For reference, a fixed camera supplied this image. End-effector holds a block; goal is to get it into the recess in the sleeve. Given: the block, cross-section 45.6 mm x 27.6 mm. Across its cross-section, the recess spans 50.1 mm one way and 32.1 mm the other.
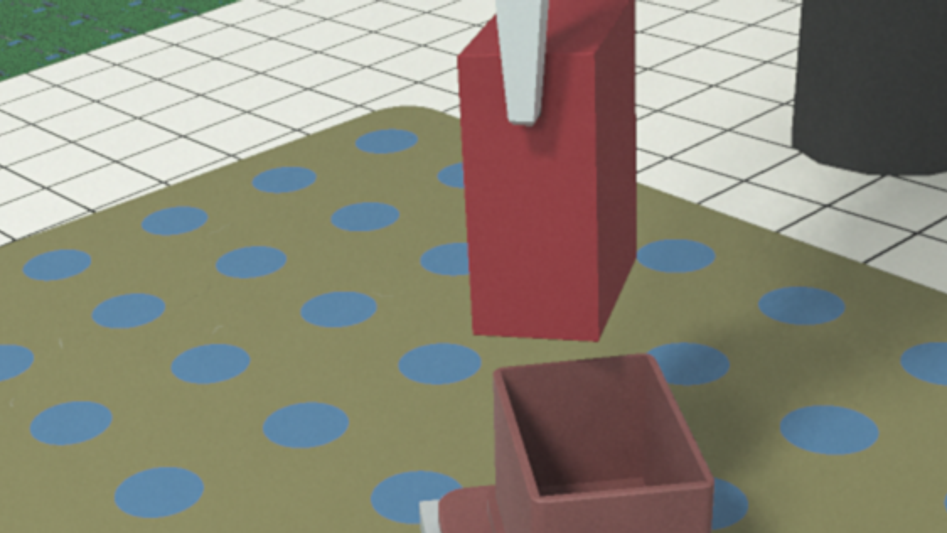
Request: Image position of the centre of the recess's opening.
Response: (596, 421)

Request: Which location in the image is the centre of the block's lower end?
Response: (557, 295)

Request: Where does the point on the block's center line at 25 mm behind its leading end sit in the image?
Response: (554, 192)

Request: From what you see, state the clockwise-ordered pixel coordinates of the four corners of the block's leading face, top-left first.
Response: (521, 254), (636, 258), (598, 342), (472, 335)

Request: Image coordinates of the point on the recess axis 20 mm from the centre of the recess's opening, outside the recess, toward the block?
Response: (597, 336)

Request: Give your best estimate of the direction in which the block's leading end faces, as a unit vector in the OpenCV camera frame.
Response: [0.13, 0.87, 0.48]

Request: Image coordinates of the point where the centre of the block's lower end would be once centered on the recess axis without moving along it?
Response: (596, 394)

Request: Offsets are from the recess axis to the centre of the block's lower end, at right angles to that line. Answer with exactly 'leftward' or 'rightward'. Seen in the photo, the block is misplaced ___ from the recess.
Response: leftward

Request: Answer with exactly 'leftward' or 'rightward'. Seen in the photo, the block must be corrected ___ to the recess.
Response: rightward

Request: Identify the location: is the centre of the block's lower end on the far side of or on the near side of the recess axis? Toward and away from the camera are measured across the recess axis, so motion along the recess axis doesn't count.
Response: far side

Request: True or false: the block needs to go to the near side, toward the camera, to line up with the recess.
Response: True

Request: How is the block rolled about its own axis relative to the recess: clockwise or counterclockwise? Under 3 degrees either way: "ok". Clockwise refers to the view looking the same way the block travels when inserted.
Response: clockwise

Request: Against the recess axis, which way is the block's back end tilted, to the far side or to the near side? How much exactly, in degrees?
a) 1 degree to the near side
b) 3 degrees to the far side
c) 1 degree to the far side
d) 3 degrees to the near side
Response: b

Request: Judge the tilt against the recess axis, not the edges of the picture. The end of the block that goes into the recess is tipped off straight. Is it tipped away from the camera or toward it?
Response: toward
